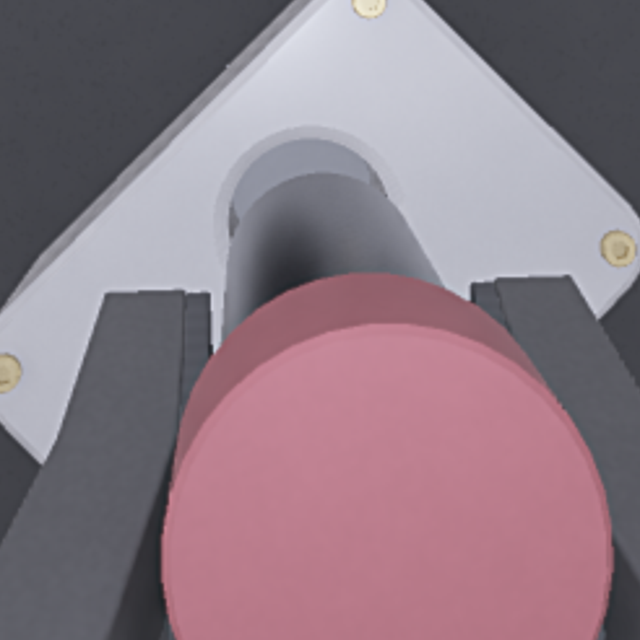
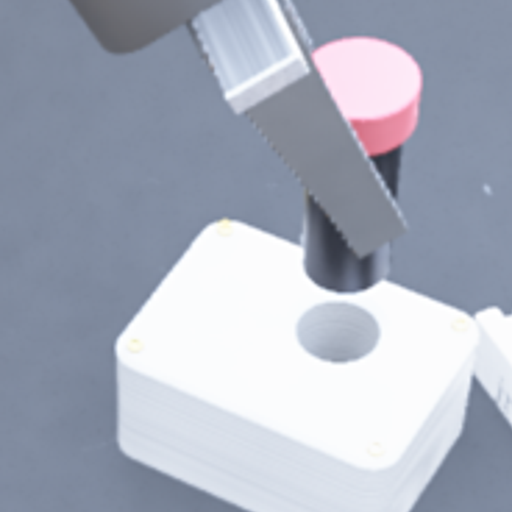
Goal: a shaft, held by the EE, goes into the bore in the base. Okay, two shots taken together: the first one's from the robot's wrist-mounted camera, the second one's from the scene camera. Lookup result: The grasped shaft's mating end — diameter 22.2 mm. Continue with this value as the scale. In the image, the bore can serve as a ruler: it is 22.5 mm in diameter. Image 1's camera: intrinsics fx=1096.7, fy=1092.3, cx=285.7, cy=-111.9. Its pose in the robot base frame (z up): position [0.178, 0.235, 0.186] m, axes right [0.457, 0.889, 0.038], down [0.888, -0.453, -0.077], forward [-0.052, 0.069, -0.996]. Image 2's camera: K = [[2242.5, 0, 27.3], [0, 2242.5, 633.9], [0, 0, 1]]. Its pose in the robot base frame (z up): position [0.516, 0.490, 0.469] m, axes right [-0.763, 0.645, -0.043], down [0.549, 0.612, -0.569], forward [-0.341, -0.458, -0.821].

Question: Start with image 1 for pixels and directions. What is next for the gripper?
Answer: It's lined up and straight, so slide it straight in.
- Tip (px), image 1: (323, 270)
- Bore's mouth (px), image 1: (311, 224)
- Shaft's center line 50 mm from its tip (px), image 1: (371, 478)
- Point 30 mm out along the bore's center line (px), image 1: (327, 287)
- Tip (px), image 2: (345, 262)
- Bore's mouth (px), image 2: (338, 326)
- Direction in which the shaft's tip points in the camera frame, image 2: [0.06, 0.57, 0.82]
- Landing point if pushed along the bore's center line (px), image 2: (338, 326)
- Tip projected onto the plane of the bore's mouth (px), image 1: (311, 223)
